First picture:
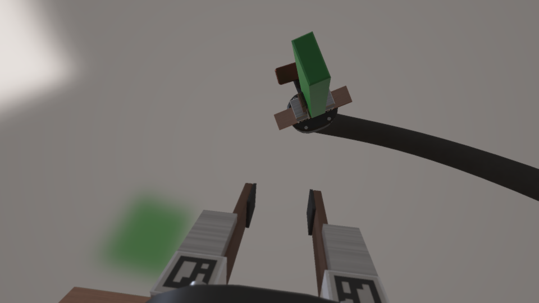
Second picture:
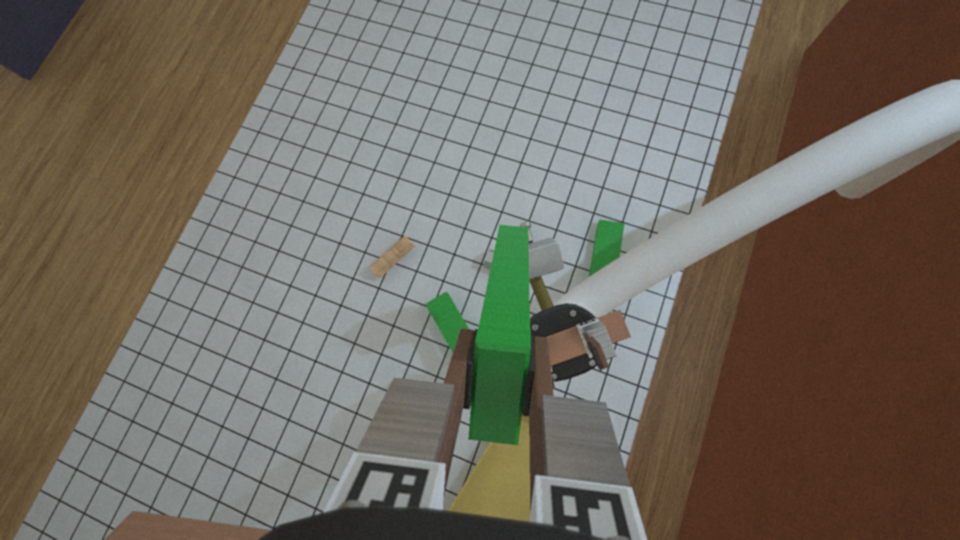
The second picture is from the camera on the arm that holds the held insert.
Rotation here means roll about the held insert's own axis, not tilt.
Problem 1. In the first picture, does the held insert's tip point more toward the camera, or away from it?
toward
